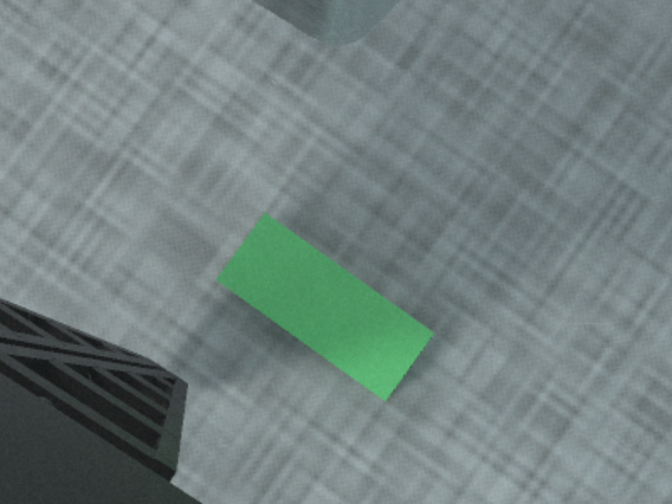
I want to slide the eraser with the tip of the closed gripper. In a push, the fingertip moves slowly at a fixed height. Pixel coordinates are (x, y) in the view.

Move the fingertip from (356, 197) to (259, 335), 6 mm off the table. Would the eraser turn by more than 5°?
Yes
